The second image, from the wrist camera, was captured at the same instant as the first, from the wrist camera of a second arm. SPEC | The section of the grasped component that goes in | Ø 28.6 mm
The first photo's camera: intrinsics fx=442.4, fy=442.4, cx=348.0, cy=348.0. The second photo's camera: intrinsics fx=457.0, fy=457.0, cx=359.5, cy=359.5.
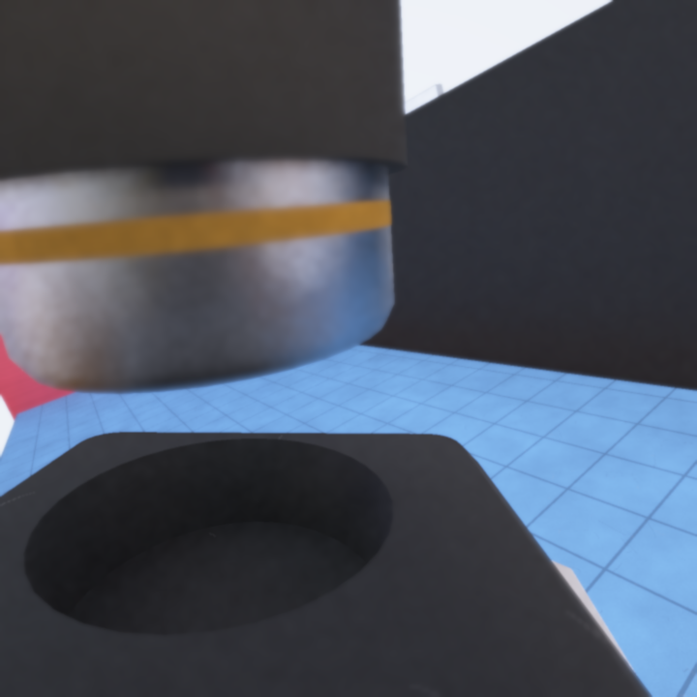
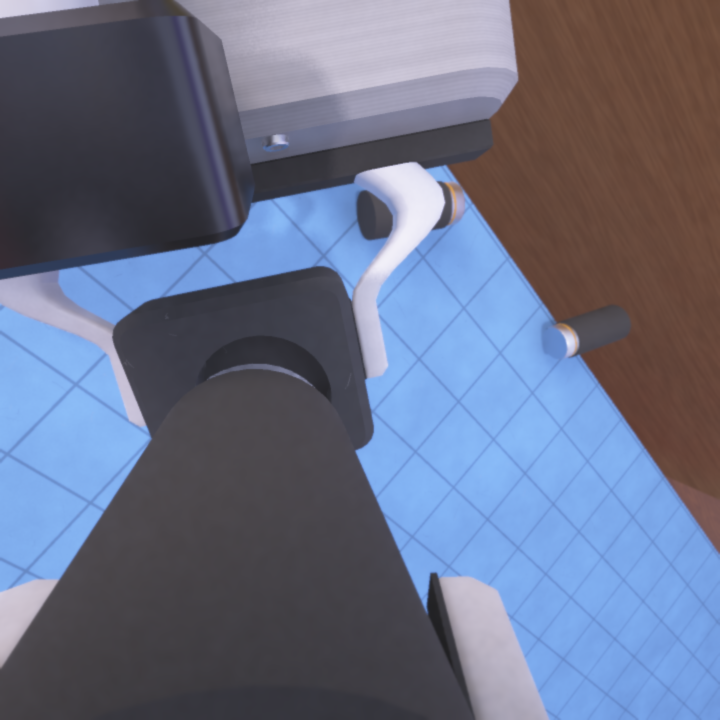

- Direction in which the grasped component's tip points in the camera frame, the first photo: [0.08, 0.95, 0.30]
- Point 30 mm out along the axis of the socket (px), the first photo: (215, 143)
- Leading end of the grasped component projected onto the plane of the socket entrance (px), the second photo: (264, 400)
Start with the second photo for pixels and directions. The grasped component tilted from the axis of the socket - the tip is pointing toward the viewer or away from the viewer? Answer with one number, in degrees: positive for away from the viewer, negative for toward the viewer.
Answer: +8.8
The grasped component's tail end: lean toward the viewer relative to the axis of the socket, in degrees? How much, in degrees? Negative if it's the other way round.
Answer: +8.8
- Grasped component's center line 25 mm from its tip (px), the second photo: (252, 505)
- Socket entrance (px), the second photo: (264, 399)
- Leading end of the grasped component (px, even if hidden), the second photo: (257, 436)
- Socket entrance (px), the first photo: (227, 500)
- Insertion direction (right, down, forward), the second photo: [-0.11, -0.35, 0.93]
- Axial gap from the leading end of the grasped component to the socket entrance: 15.6 mm
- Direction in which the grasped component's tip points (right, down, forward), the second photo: [-0.19, -0.21, 0.96]
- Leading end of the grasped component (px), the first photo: (223, 327)
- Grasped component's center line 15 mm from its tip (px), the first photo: (189, 130)
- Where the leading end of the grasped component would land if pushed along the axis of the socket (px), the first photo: (228, 500)
